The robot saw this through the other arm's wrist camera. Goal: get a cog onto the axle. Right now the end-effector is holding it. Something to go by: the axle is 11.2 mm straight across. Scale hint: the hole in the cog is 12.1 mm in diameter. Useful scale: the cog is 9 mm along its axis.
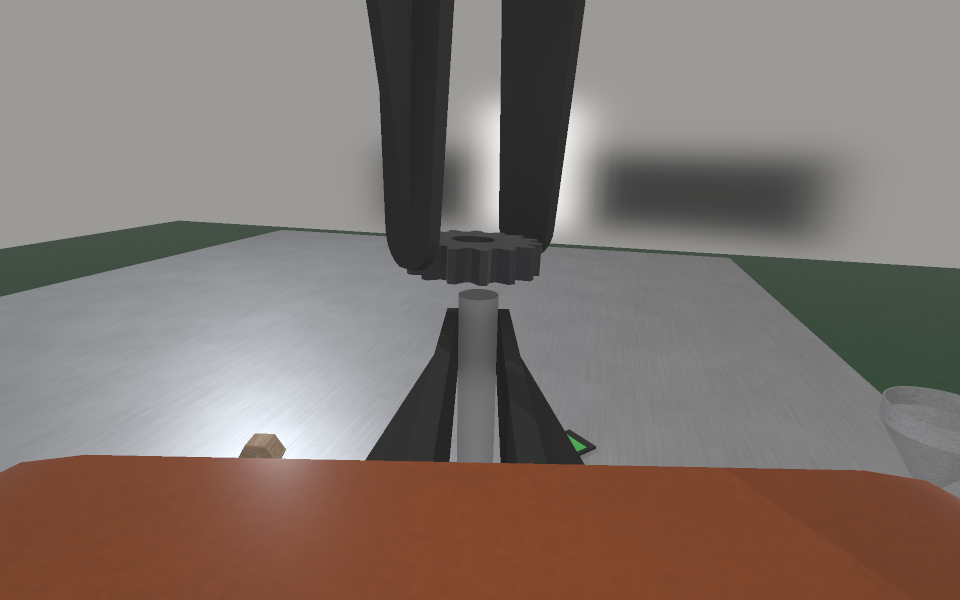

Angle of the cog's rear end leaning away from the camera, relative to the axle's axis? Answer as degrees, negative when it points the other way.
+2.1
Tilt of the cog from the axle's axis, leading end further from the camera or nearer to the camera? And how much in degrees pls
nearer, 2.1°
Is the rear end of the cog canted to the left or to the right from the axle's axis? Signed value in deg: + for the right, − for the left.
+1.3
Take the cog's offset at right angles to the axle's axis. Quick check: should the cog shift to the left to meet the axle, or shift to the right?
It should shift to the right.
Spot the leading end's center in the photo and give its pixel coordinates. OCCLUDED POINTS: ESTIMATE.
[472, 270]
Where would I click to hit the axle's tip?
[478, 294]
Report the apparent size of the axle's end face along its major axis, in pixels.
40 px
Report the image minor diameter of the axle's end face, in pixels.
11 px
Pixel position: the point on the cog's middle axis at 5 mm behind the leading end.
[472, 252]
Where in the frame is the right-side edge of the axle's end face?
[498, 294]
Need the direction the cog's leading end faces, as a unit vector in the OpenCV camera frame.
[-0.04, 0.96, 0.26]
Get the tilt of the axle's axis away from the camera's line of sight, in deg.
73.5°
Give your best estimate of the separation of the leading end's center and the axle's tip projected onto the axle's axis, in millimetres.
6.8 mm
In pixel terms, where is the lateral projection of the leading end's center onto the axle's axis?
[479, 270]
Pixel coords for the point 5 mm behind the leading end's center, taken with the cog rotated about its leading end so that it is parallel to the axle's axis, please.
[472, 252]
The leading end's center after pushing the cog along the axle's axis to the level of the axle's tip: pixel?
[471, 294]
